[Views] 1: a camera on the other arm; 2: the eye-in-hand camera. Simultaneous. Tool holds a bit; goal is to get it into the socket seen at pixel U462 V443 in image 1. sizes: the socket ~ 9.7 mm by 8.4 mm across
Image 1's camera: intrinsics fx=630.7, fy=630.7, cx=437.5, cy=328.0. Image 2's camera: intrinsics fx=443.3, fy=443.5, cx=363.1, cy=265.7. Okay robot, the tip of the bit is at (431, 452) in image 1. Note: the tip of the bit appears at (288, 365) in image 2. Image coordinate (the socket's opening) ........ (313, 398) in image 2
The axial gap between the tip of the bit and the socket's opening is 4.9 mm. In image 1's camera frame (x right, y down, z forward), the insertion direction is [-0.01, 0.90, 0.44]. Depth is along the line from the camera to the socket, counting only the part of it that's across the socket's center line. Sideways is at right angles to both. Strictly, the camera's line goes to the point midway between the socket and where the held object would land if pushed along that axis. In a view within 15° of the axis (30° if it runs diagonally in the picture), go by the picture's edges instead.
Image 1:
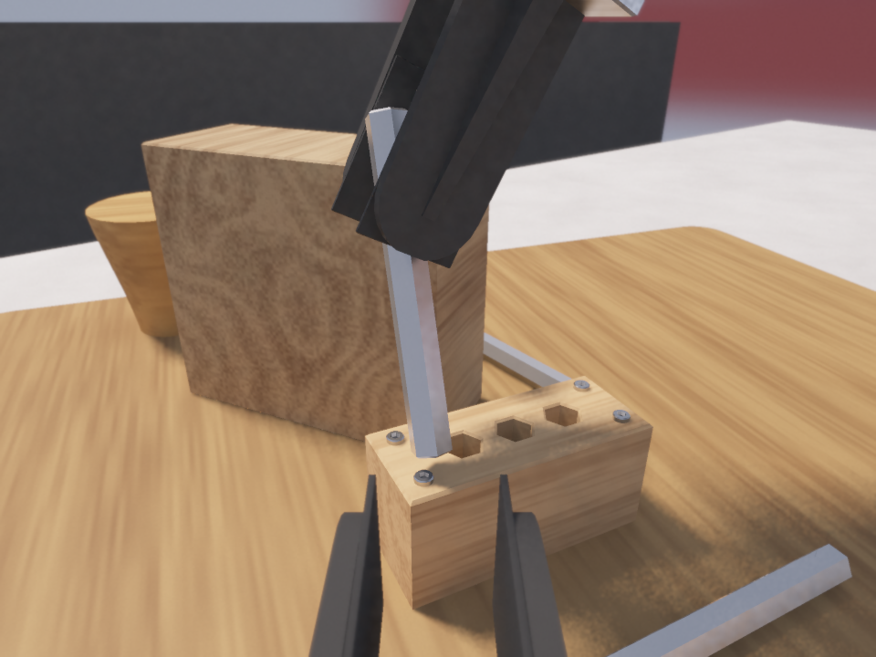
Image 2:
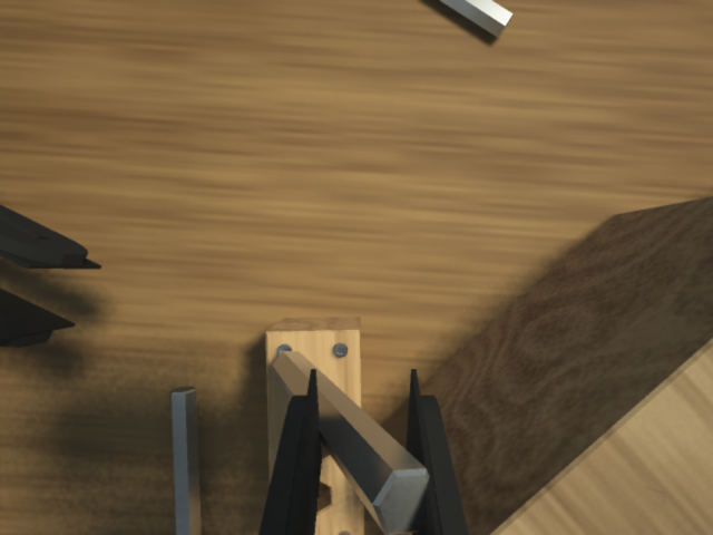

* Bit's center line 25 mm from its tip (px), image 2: (312, 392)
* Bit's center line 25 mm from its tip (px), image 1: (416, 337)
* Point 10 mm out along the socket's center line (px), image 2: (308, 410)
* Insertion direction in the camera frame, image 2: [0.00, -0.01, 1.00]
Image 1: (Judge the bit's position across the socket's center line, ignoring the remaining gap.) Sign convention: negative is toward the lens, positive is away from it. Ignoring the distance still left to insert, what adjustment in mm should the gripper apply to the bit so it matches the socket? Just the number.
10
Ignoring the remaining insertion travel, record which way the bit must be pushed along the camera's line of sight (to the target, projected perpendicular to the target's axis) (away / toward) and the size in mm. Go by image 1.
Away, 10 mm
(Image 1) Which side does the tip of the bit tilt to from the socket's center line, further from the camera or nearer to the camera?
Nearer
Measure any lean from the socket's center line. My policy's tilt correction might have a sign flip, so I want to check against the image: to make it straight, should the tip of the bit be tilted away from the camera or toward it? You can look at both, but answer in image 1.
The tip should be tilted away from the camera.
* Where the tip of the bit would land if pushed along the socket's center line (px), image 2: (291, 361)
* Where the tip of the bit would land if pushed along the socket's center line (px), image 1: (431, 471)
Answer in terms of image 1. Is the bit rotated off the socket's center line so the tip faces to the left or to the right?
Right
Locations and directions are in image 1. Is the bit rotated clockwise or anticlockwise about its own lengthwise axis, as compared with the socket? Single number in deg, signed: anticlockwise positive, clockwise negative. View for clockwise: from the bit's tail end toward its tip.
+21.5
